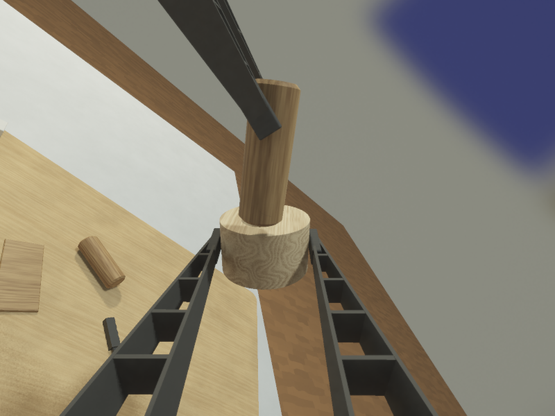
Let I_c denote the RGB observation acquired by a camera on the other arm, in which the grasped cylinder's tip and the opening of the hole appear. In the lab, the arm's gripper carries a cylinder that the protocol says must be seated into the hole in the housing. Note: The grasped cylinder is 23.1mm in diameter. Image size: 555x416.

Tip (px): (260, 219)
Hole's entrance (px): (260, 219)
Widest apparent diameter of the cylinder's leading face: 36 px
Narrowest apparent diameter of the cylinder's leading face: 13 px
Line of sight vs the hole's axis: 68.7°
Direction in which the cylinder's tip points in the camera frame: [-0.13, 0.94, 0.31]
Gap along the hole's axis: 9.0 mm
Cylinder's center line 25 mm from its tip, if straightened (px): (259, 172)
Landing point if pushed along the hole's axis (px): (260, 235)
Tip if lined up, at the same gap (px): (260, 205)

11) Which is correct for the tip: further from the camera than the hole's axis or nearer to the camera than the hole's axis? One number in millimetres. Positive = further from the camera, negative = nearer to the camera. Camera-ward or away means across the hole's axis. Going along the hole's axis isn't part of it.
-22.6

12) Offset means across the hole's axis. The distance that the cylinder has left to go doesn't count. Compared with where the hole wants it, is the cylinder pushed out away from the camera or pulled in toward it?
Pulled in
